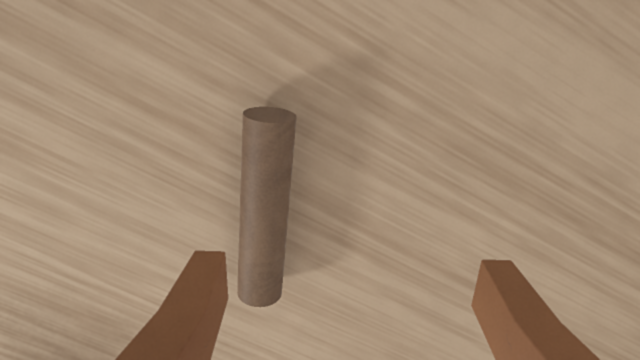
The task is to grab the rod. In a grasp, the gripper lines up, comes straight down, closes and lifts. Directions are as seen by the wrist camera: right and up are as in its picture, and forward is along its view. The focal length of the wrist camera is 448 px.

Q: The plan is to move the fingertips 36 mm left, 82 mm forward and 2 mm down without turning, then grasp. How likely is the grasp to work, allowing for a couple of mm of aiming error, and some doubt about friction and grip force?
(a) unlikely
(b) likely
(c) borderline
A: a
